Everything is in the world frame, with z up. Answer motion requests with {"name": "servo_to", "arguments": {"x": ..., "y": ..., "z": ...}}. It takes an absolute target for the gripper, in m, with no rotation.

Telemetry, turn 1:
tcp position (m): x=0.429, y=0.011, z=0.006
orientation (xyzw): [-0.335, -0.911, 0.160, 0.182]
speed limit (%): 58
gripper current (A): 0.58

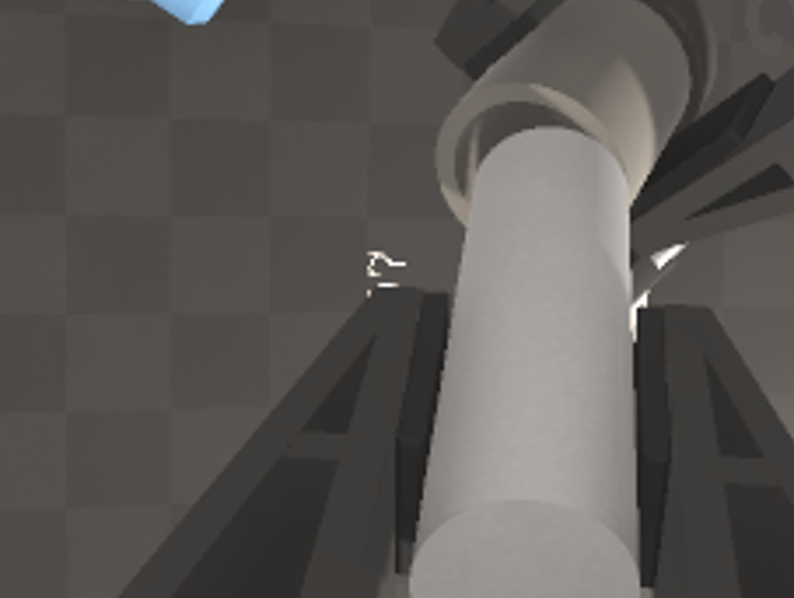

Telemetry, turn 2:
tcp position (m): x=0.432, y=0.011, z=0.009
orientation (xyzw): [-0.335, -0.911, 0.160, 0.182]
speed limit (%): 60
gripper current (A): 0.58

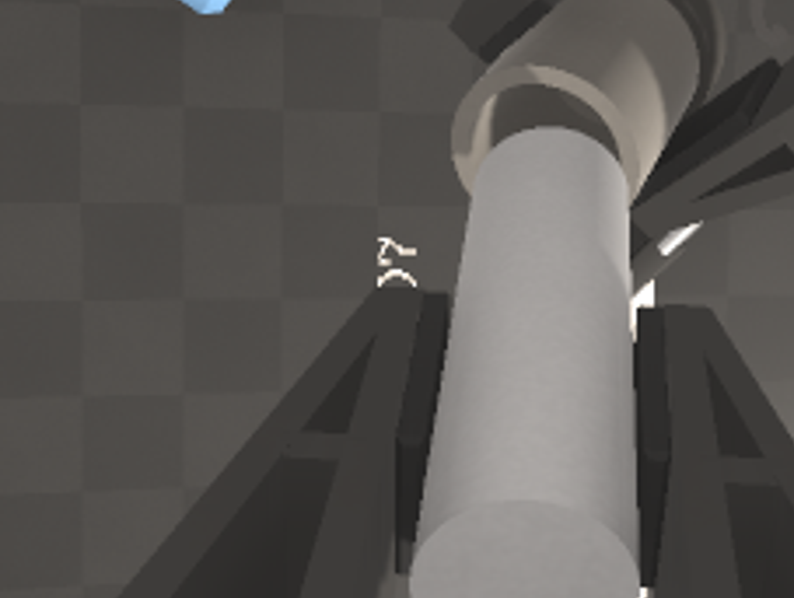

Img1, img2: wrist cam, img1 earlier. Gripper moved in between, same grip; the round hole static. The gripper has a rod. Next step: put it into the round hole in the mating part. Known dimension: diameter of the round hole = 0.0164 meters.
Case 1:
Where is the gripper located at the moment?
x=0.432, y=0.011, z=0.009
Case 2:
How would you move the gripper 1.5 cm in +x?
{"name": "servo_to", "arguments": {"x": 0.447, "y": 0.011, "z": 0.009}}
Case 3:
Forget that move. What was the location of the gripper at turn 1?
x=0.429, y=0.011, z=0.006
